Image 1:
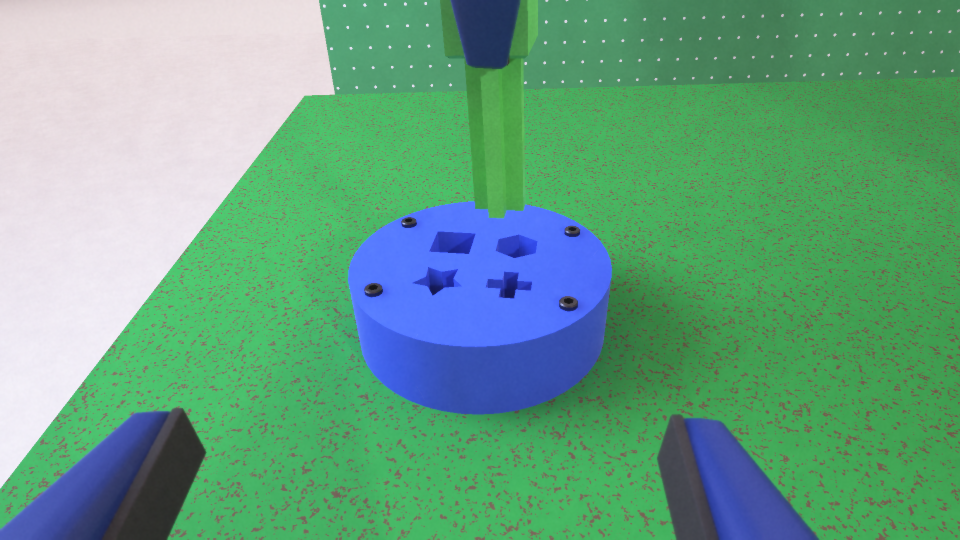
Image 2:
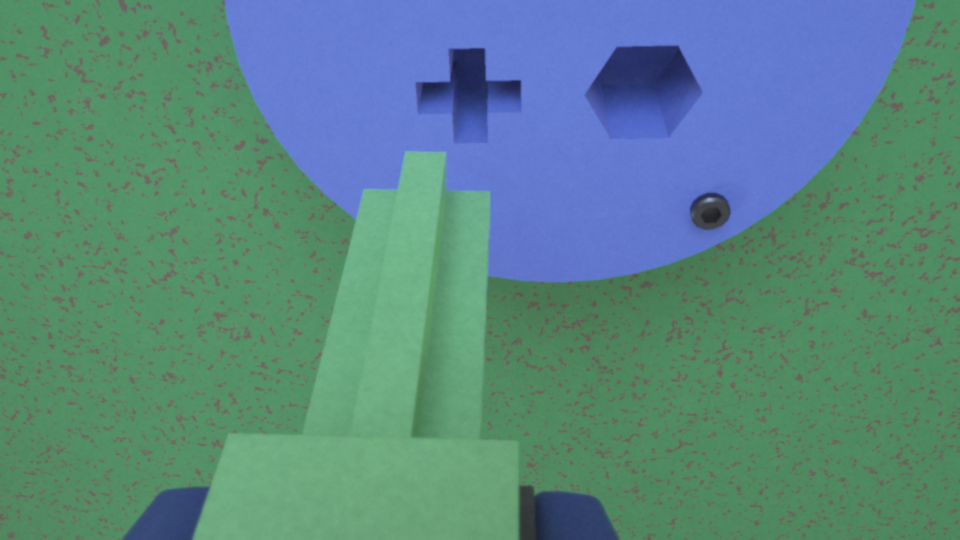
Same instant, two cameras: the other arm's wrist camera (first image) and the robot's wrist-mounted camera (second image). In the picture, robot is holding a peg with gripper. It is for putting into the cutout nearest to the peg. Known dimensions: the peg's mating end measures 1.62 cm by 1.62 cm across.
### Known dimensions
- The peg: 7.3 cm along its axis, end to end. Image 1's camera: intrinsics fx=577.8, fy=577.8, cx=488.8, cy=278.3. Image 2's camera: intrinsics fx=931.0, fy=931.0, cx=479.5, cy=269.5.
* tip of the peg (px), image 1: (500, 206)
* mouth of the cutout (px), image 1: (509, 284)
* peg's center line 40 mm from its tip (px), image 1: (495, 85)
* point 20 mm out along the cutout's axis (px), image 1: (508, 238)
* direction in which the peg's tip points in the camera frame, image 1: [0.05, 0.82, 0.57]
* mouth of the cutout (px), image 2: (468, 97)
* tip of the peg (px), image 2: (427, 206)
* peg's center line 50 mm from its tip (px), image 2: (383, 518)
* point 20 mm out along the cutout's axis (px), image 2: (464, 162)
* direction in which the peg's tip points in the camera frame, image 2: [0.03, -0.59, 0.81]
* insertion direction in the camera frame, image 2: [0.02, -0.61, 0.79]
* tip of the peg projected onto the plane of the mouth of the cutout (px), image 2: (442, 84)
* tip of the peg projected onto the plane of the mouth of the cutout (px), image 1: (501, 290)
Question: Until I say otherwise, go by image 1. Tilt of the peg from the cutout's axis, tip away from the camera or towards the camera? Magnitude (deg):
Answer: 0 degrees
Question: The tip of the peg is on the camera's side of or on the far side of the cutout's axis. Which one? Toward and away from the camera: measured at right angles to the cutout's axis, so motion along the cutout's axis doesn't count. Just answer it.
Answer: camera's side
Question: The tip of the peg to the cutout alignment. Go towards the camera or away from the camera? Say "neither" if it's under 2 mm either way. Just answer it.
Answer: away
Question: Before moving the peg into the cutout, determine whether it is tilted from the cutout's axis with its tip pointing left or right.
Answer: right
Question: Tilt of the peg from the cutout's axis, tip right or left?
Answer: right
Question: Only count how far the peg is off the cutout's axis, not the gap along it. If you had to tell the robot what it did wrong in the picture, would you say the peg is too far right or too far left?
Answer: I'd say it's too far left.
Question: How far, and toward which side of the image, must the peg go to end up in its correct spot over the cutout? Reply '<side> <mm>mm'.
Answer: right 2.9mm
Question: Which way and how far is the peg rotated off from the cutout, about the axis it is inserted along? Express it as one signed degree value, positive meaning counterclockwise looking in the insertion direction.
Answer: -2°
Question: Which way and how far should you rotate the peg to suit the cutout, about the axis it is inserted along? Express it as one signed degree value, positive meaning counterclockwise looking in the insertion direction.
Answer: +2°
